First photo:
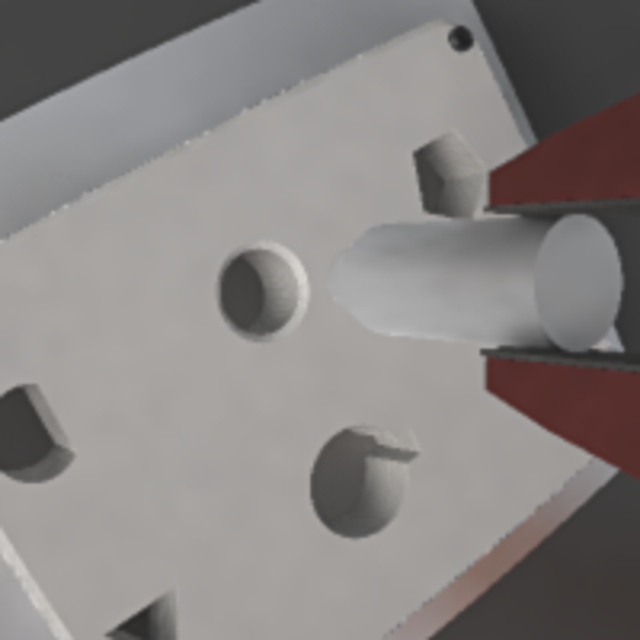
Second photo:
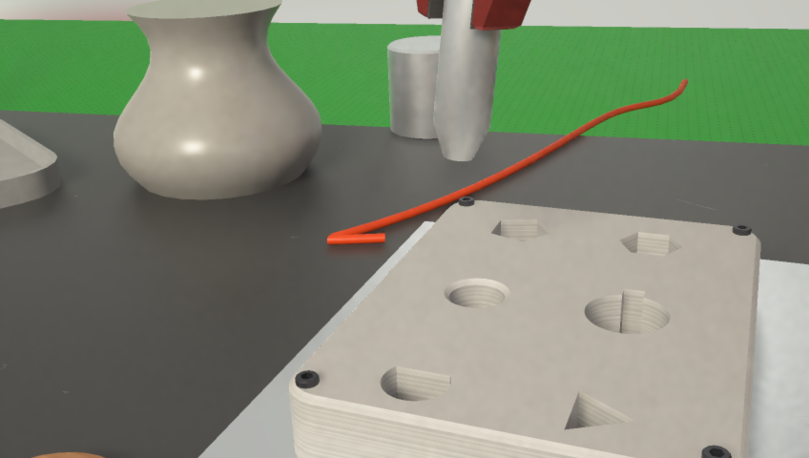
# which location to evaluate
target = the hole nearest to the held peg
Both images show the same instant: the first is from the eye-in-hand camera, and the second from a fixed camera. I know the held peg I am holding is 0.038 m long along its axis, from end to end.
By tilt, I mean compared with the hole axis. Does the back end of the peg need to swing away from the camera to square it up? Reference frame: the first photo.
No
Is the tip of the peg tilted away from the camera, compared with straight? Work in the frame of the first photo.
No
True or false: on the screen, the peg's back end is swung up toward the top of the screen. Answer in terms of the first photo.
False
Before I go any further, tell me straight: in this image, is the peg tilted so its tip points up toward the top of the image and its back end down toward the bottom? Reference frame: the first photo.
Yes
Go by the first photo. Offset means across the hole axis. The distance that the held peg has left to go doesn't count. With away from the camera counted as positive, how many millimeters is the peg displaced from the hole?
-6 mm
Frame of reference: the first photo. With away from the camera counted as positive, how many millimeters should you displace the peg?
6 mm
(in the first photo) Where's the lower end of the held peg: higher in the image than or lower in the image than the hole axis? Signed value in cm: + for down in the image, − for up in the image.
-0.1
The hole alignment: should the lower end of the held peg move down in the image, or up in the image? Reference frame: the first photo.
down
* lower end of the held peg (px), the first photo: (350, 278)
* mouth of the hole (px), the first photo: (263, 291)
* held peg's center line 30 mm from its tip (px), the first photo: (520, 281)
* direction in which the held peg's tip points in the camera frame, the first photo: [-0.52, -0.04, 0.85]
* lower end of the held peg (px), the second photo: (458, 156)
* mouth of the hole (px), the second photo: (476, 292)
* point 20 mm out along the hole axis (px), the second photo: (476, 220)
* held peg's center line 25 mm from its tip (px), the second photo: (469, 51)
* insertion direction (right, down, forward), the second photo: [0.04, 0.92, 0.38]
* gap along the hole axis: 3.8 cm
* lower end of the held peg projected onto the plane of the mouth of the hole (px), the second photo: (460, 299)
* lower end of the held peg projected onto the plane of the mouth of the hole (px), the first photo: (232, 289)
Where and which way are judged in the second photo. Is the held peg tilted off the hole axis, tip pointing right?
no
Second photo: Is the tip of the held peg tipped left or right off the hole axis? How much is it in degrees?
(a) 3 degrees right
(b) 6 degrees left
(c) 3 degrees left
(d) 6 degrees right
b
